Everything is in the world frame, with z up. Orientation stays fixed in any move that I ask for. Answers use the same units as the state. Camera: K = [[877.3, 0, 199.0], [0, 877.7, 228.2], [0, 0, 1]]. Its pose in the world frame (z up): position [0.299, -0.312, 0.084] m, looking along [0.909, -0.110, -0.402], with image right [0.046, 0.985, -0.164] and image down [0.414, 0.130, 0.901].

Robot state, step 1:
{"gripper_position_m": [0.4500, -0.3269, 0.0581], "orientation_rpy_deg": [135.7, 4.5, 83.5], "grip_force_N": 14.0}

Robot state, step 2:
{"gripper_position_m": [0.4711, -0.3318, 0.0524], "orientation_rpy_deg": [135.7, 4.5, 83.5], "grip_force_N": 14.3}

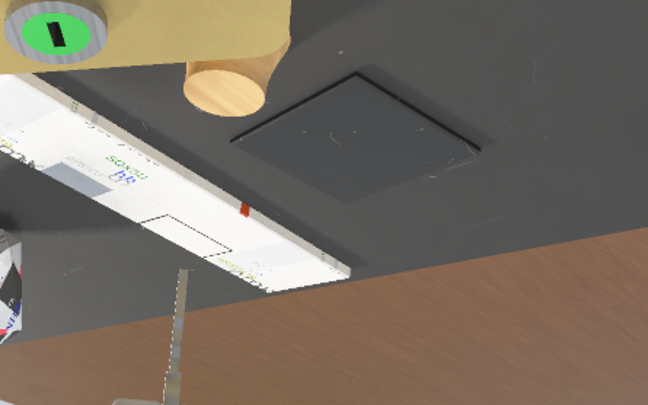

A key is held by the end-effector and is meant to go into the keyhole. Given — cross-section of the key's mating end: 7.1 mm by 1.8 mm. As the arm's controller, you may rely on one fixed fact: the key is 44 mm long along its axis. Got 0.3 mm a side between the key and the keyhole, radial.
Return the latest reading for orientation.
[135.7, 4.5, 83.5]
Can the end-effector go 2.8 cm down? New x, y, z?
[0.4711, -0.3318, 0.0244]
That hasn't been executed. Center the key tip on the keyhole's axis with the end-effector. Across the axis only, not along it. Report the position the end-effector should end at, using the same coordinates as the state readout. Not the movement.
[0.4408, -0.3522, 0.0568]
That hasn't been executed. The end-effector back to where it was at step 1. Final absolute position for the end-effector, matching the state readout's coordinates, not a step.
[0.4500, -0.3269, 0.0581]
